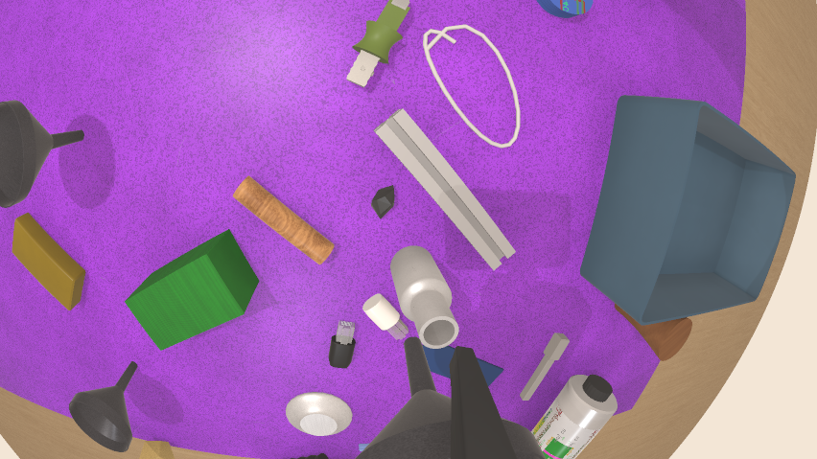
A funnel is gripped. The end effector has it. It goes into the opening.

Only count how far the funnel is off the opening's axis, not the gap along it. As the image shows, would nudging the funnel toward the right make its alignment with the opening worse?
No
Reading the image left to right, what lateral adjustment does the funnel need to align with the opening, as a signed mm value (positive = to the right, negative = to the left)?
+14 mm
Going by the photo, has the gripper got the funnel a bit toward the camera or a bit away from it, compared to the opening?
A bit toward the camera, 8 mm.
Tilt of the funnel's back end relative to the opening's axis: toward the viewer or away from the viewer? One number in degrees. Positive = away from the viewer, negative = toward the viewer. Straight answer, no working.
-2
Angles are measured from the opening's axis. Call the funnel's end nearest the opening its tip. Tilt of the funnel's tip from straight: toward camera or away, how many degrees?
Away, 2°
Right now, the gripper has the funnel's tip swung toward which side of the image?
Right
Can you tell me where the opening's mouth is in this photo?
(439, 333)
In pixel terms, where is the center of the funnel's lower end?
(412, 343)
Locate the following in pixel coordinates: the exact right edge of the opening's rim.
(454, 327)
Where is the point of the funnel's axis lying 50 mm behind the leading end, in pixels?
(432, 428)
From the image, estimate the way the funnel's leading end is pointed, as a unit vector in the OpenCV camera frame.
[-0.17, -0.37, 0.91]
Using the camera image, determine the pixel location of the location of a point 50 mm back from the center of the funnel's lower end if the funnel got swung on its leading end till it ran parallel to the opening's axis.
(438, 430)
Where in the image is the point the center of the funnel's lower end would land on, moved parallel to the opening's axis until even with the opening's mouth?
(408, 330)
